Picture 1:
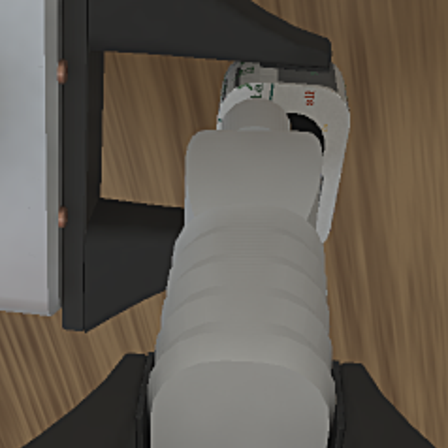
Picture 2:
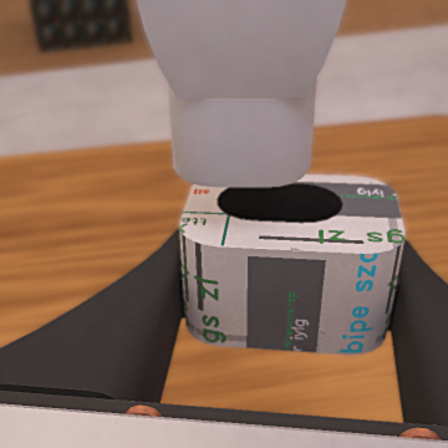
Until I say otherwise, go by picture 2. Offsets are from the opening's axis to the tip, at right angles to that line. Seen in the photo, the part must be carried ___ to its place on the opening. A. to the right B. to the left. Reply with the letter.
A
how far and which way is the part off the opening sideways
6.7 mm left
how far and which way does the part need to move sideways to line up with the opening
6.7 mm right
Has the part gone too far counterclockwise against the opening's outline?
Yes
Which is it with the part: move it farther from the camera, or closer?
Move it farther from the camera, 7.4 mm.
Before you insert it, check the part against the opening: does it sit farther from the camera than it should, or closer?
Closer
